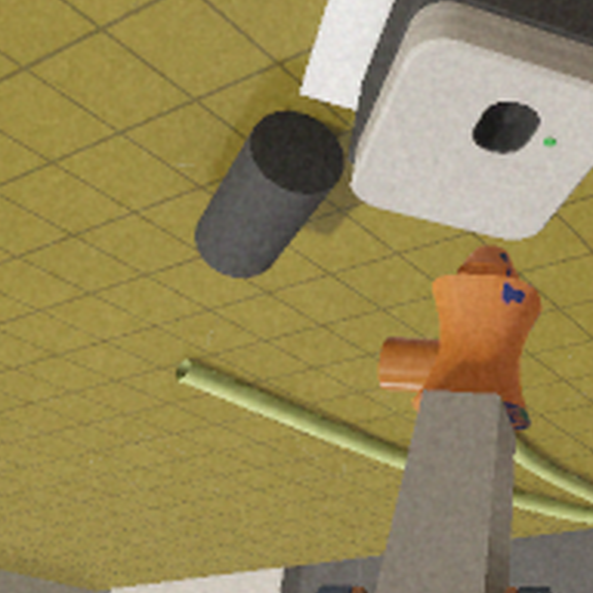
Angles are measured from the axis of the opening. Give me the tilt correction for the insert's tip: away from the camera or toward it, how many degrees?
Away from the camera, 6°
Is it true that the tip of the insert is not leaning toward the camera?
No
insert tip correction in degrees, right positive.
-3
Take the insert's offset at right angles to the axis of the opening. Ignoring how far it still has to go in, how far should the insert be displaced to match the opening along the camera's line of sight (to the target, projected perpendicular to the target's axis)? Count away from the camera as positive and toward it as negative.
+5.3 mm
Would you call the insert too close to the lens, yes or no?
Yes
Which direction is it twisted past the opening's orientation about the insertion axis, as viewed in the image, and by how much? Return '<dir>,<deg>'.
counterclockwise,27
